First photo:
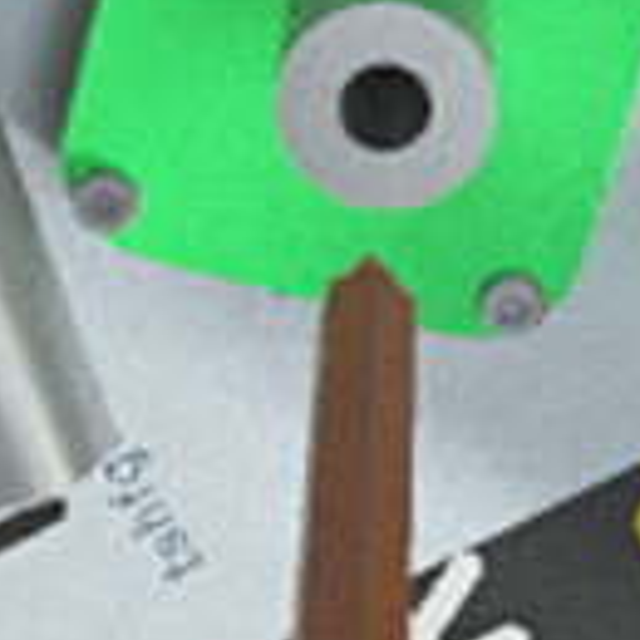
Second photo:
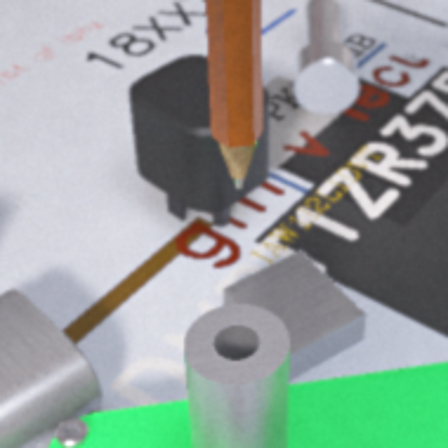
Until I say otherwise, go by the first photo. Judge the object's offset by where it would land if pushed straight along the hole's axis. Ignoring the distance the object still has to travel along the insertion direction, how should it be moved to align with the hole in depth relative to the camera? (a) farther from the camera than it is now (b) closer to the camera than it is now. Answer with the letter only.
a

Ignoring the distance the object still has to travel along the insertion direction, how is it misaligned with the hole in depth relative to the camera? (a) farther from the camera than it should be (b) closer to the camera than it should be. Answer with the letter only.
b
